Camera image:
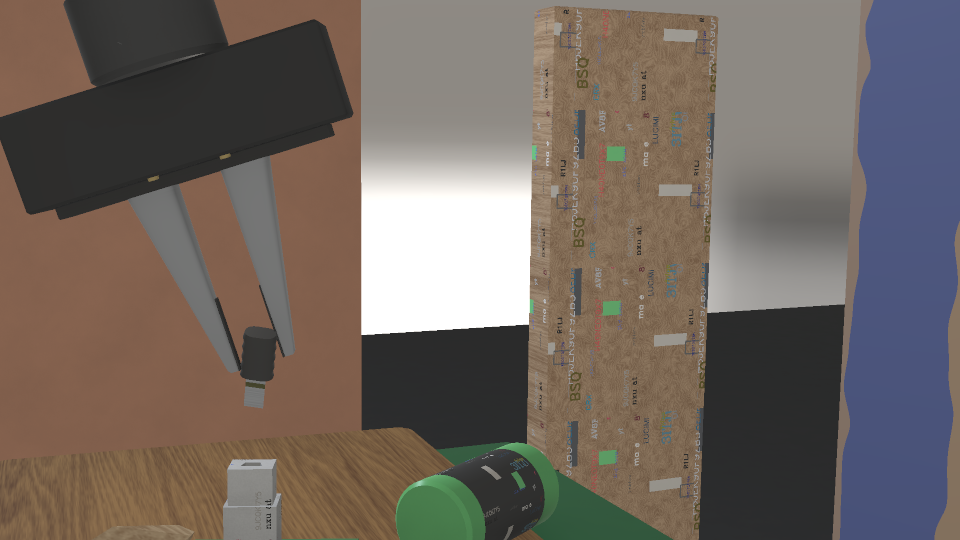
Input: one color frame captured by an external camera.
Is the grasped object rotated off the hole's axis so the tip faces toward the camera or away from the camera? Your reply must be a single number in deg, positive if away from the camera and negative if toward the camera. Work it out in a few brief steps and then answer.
If it were straight, the grasped object would be seen about 76° from end-on
It's seen about 56° from end-on
Its rear end leans 76 - 56 = 20° toward the camera, so its tip points away from the camera
Answer: +20
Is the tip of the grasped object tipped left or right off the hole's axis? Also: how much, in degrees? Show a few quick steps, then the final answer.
Tip at [254, 404]
30 mm back along its center line: [258, 351]
If it were straight, that would be at [253, 343]
The difference has a component of 5.3 px right
At about 2.15 px/mm, that's 5.3 / 2.15 = 2.5 mm
Its rear end leans asin(2.5 / 30) = 5° that way, so its tip points left
Answer: left, 5°
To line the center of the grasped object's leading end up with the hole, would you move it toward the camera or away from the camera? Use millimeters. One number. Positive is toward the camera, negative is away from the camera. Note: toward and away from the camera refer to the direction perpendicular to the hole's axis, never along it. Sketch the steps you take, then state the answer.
Tip at [254, 404], hole at [252, 464]
Gap along the axis ≈ 30.6 mm
Pushed straight in, it lands at [255, 466]
Its miss has a component of 2.1 px toward the camera
Scale that way ≈ 0.59 px/mm
Offset = 2.1 / 0.59 = 3.6 mm
Answer: -3.6
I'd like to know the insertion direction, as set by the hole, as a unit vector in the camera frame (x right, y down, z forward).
[-0.01, 0.99, 0.13]
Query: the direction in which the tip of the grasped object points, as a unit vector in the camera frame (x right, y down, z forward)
[-0.16, 0.88, 0.44]
